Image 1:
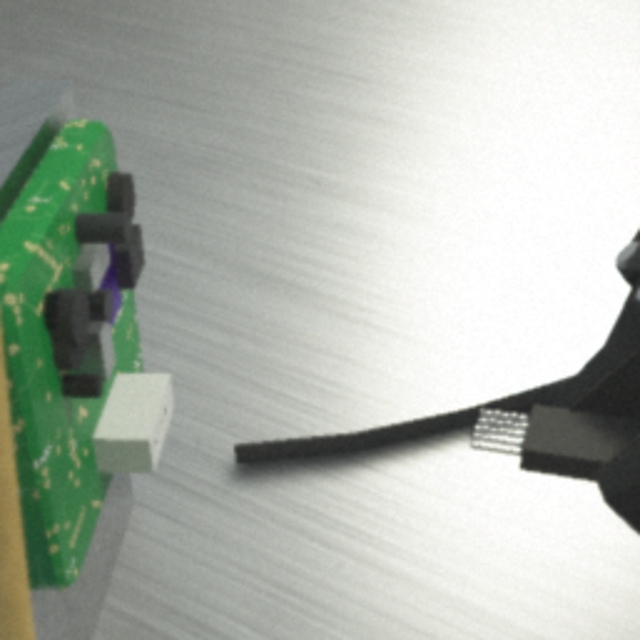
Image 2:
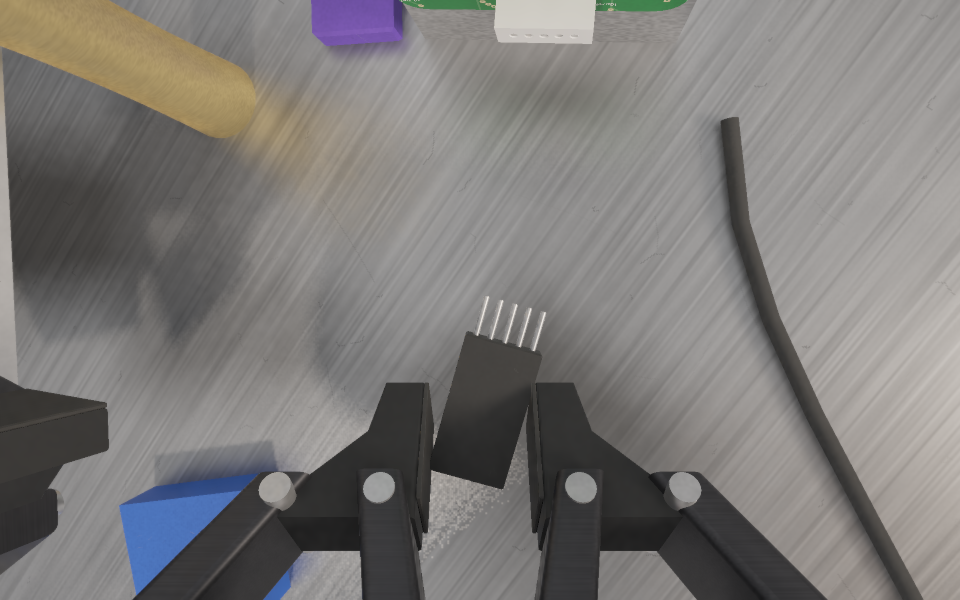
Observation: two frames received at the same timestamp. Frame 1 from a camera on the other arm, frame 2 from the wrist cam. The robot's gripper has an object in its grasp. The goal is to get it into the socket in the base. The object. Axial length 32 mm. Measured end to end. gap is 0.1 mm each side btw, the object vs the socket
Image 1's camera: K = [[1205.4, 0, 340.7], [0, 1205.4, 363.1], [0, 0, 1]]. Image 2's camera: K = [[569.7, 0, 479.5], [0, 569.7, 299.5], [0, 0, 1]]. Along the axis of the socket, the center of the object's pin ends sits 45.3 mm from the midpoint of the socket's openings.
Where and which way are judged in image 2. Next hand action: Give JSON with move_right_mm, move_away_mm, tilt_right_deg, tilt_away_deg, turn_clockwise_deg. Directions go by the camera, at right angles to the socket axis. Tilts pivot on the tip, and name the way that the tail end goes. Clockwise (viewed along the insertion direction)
{"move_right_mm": 1.2, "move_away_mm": 0.8, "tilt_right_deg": 12, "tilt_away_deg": -2, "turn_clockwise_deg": -9}
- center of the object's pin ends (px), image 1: (475,429)
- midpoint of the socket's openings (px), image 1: (162,422)
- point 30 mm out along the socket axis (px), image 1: (368,426)
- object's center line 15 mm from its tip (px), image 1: (582,445)
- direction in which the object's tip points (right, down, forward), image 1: [-0.97, -0.14, 0.22]
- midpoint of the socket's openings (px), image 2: (543,36)
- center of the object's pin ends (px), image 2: (515,304)
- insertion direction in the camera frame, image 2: [0.07, -0.99, -0.07]
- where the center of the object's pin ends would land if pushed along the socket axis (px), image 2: (536,33)
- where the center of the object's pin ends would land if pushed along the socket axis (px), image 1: (160,422)
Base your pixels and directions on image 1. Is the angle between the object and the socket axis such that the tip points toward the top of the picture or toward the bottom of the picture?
up
